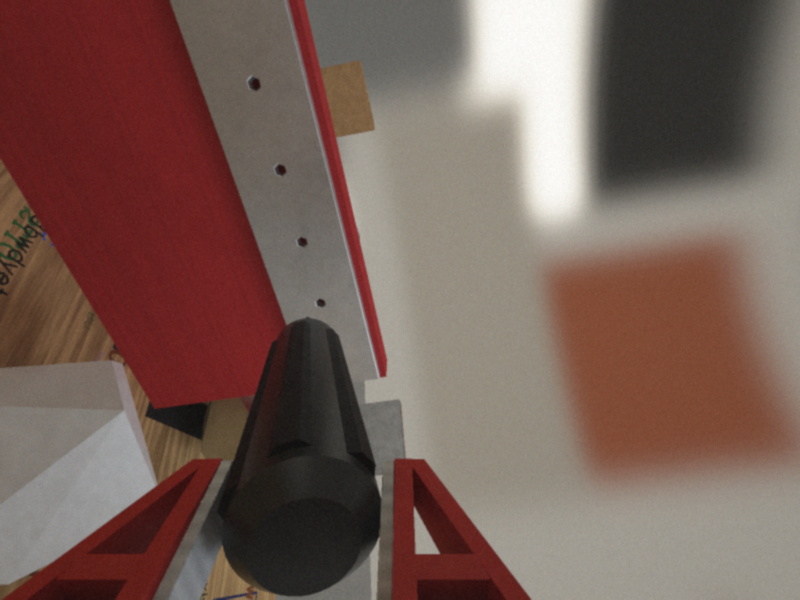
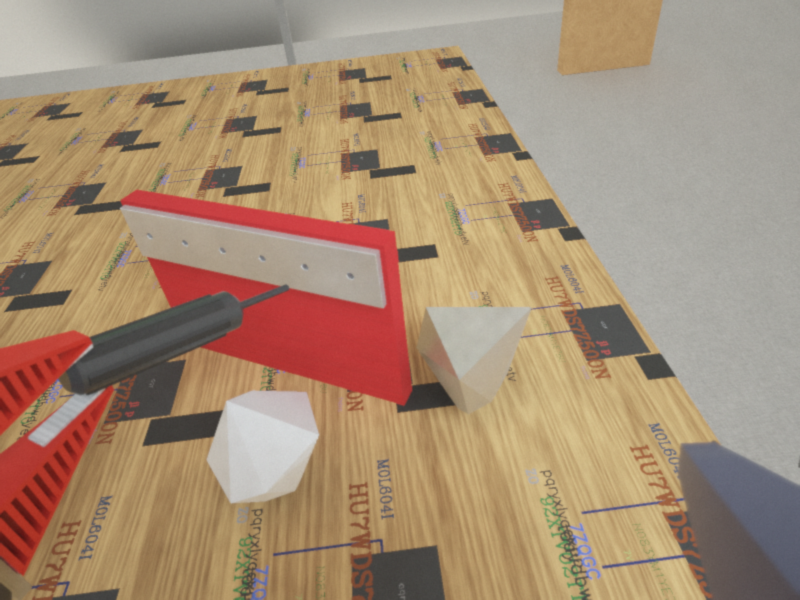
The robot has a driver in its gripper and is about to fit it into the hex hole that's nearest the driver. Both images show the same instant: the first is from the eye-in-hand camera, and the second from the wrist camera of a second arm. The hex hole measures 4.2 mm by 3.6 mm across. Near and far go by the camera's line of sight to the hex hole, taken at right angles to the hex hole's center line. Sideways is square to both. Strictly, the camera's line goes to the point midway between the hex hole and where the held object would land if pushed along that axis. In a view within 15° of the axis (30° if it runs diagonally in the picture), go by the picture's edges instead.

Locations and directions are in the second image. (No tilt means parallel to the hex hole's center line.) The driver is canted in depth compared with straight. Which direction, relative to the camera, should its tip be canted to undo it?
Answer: Toward the camera

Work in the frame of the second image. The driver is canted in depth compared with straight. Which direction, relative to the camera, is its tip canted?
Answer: Away from the camera

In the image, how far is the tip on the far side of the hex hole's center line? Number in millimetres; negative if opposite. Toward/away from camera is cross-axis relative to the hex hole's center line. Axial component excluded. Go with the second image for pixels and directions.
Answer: 1.9

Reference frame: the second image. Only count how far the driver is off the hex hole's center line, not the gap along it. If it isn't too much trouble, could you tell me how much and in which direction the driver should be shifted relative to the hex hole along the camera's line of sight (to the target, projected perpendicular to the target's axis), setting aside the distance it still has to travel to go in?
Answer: 1.9 mm toward the camera

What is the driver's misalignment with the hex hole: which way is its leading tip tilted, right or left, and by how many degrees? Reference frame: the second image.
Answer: Right, 21 degrees

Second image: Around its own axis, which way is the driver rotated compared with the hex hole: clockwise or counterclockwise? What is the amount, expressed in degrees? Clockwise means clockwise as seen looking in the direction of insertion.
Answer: Hard to tell from this view: probably between 22 degrees clockwise and 8 degrees counterclockwise. I'd look again from closer, or from another side.

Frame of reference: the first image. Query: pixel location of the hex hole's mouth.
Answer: (320, 303)

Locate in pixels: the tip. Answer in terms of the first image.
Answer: (307, 321)

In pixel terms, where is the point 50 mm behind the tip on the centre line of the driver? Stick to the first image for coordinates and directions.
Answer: (307, 367)

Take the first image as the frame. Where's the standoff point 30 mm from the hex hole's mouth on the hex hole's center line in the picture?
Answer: (304, 343)

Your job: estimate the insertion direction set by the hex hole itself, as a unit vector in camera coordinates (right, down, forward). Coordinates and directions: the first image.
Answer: [0.00, -0.46, 0.89]

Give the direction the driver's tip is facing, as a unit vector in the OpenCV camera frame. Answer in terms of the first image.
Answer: [-0.23, -0.18, 0.96]

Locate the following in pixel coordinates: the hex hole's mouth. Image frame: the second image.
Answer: (304, 267)

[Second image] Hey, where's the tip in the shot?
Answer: (287, 287)

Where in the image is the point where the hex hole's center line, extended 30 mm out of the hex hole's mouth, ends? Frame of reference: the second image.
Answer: (272, 302)

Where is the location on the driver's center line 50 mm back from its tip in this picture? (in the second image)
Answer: (200, 321)

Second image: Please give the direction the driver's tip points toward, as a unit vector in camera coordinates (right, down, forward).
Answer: [0.61, -0.32, 0.73]

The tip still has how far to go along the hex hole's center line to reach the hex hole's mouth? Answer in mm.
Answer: 15.8 mm

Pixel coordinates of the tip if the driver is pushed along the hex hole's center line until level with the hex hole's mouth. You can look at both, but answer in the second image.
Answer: (303, 269)

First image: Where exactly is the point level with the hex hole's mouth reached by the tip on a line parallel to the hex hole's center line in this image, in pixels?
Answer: (315, 301)

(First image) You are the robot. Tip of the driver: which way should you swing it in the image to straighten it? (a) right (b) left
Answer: a

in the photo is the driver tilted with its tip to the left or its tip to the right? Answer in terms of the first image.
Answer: left
